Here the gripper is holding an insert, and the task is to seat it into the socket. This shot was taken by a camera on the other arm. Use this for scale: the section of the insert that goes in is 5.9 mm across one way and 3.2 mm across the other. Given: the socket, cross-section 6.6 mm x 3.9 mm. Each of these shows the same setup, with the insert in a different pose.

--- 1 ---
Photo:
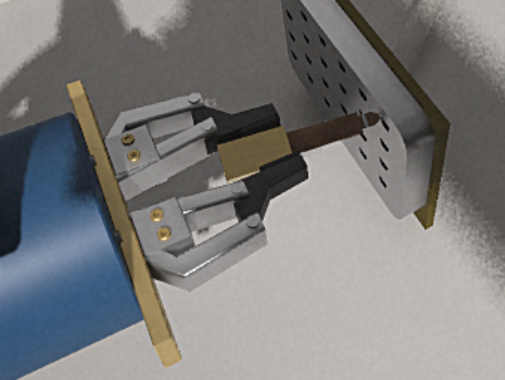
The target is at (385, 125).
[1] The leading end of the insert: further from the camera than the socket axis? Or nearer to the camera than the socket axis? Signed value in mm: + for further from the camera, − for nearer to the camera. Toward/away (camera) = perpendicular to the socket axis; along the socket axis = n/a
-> +1.0
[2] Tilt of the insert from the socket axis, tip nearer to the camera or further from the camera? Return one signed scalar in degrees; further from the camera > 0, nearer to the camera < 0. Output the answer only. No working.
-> -3
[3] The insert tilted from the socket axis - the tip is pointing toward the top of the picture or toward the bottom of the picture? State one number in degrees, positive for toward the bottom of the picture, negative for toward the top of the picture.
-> +9
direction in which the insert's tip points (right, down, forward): [0.93, -0.26, 0.26]

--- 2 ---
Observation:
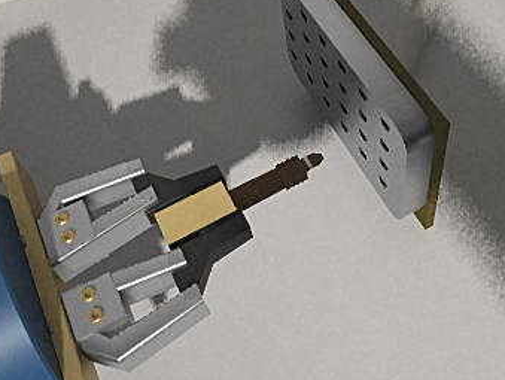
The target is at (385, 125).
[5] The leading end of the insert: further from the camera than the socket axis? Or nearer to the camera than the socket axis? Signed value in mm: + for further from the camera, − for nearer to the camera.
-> 0.0
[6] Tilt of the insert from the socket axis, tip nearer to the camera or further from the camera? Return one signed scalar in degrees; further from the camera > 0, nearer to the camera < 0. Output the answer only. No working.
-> 0
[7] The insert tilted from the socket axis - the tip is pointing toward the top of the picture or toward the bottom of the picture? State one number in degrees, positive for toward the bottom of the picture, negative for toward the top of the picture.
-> 0
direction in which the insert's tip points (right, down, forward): [0.86, -0.40, 0.33]

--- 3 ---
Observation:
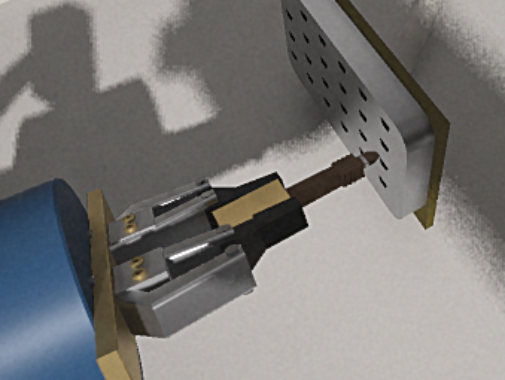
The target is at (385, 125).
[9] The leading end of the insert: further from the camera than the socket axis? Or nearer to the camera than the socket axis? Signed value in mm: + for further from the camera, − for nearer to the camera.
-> -8.3
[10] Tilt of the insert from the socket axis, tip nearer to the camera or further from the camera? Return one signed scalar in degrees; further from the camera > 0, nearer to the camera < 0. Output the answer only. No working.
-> 0
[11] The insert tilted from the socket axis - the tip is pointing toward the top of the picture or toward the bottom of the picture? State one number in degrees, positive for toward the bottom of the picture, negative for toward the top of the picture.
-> 0
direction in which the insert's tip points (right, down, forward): [0.86, -0.40, 0.33]
